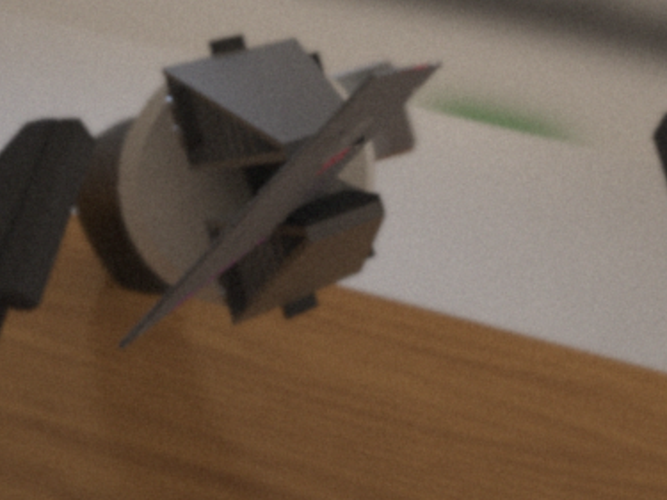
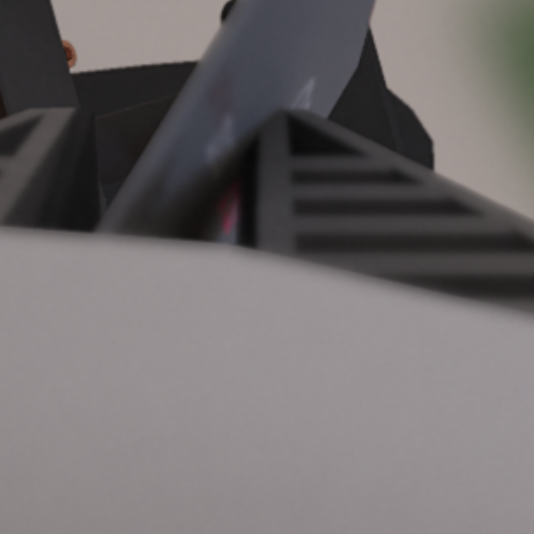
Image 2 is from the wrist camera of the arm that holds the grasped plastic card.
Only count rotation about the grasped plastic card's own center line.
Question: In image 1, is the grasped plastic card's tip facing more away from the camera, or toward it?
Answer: Toward
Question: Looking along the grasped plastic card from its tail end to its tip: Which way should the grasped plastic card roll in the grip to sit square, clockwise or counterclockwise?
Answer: Counterclockwise
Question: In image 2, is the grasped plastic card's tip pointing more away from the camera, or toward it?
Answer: Away
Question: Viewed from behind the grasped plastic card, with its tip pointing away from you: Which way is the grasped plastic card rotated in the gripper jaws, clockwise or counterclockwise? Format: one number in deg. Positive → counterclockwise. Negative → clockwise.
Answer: -30
